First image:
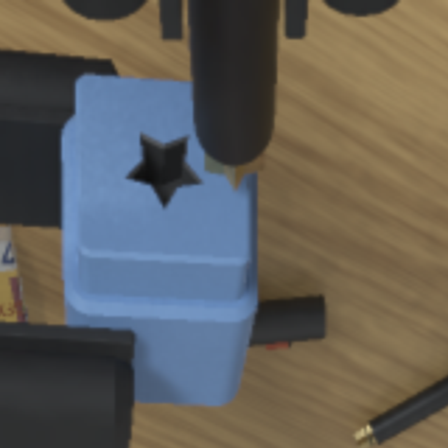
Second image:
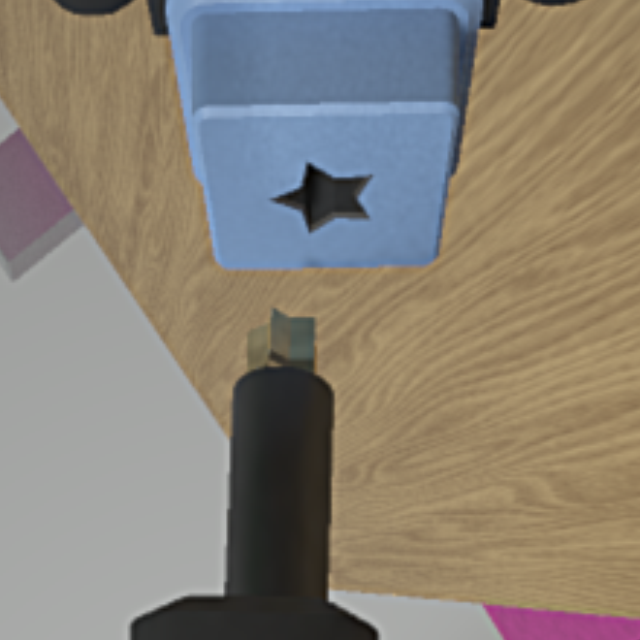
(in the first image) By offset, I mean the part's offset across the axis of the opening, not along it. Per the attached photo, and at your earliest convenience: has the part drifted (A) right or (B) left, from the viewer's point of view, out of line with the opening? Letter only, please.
A

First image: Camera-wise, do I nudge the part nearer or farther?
farther

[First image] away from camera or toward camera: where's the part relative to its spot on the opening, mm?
toward camera, 2 mm

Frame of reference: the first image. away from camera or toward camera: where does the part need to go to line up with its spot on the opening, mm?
away from camera, 2 mm

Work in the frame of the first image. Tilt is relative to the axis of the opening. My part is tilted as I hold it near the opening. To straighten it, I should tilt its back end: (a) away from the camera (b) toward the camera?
a

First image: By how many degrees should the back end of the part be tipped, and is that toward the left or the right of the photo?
6°, toward the right.

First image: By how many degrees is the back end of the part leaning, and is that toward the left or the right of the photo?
6°, toward the left.

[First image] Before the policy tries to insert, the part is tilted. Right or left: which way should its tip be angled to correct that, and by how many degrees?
Left, 6 degrees
